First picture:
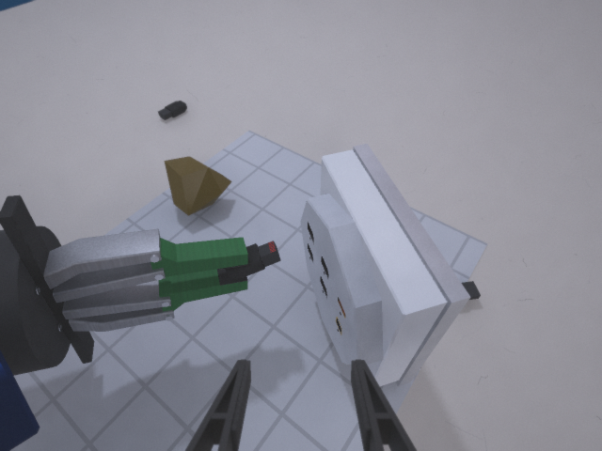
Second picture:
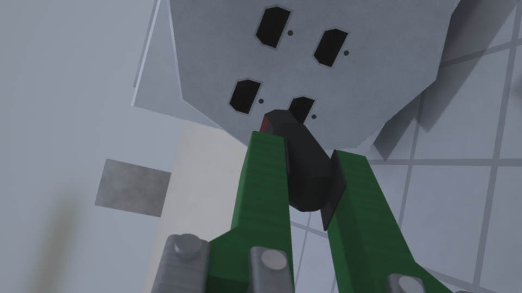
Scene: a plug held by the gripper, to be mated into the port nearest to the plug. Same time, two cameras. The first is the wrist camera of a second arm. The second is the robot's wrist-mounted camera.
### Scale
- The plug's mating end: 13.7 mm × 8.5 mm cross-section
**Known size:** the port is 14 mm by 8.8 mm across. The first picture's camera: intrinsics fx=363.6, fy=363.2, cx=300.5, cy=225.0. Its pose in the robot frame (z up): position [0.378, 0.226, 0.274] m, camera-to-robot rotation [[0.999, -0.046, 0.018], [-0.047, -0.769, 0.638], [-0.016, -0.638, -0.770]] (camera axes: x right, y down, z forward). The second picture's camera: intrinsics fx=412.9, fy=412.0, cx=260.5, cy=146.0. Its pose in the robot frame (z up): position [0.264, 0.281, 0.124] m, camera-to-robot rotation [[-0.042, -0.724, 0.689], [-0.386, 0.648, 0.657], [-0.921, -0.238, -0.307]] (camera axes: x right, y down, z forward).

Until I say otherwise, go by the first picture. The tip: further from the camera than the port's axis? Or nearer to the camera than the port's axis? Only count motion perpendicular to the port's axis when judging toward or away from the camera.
Further
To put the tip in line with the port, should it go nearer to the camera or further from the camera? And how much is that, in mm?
3.9 mm nearer
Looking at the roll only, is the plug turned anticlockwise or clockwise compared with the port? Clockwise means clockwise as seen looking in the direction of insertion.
Anticlockwise
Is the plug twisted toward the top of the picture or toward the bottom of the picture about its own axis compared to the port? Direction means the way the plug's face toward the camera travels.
Up
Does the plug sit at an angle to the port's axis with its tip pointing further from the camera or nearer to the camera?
Nearer
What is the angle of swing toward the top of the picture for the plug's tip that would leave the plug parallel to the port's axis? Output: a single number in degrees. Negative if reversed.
-7
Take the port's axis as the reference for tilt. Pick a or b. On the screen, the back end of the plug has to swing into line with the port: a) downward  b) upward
b
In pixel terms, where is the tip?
(277, 249)
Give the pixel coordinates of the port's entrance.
(310, 231)
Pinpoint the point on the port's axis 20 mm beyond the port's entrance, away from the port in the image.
(281, 239)
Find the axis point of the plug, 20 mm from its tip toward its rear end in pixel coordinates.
(248, 260)
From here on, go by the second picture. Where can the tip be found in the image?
(271, 126)
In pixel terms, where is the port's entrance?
(244, 95)
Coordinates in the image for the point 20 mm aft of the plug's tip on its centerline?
(294, 161)
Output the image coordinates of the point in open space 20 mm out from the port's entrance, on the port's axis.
(249, 121)
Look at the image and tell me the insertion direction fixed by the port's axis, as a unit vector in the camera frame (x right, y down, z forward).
[-0.13, -0.54, 0.83]
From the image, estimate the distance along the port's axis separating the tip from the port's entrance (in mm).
24.1
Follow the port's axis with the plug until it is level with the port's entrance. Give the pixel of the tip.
(262, 95)
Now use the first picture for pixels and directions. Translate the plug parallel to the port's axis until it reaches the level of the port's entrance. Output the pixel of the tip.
(311, 240)
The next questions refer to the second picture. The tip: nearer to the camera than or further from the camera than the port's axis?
Further
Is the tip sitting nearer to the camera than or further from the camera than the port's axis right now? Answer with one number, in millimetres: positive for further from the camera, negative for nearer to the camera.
1.7
